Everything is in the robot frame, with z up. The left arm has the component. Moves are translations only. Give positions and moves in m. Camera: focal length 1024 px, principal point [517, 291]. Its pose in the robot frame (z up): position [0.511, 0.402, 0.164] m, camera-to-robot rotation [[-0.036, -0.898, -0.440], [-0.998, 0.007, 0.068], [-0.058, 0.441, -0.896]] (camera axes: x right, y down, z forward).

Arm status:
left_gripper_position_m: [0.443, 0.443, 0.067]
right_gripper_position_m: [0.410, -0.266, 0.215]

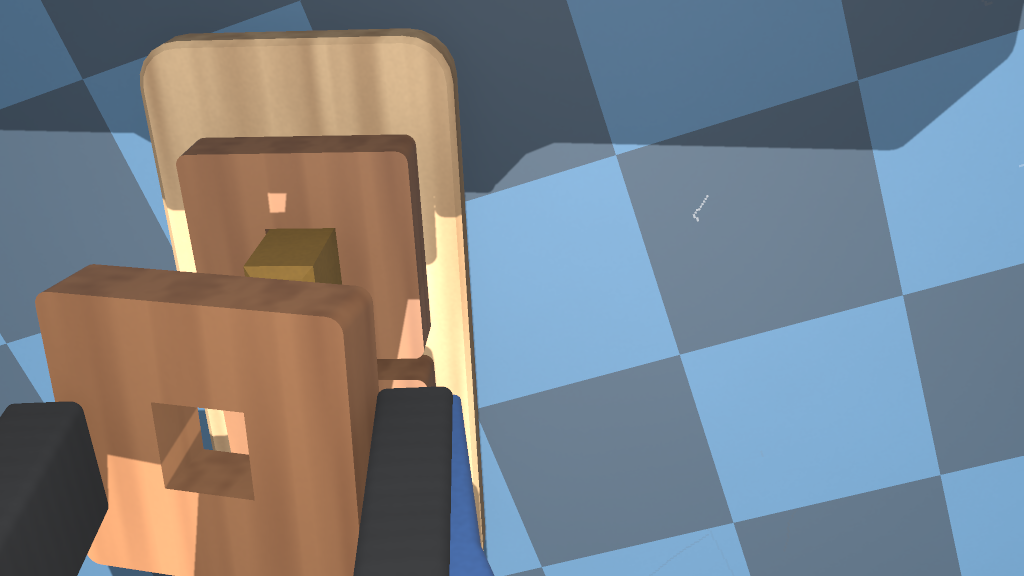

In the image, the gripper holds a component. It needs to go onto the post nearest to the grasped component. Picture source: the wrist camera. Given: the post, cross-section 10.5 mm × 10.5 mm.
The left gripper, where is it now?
[0.443, 0.443, 0.067]
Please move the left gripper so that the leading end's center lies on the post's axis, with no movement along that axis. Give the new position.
[0.442, 0.447, 0.067]
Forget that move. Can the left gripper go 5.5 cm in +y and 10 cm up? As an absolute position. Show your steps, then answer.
Now at [0.443, 0.443, 0.067]
Move by [0.000, 0.055, 0.100]
x: 0.443 + 0.000 = 0.443
y: 0.443 + 0.055 = 0.498
z: 0.067 + 0.100 = 0.167
Final answer: [0.443, 0.498, 0.167]
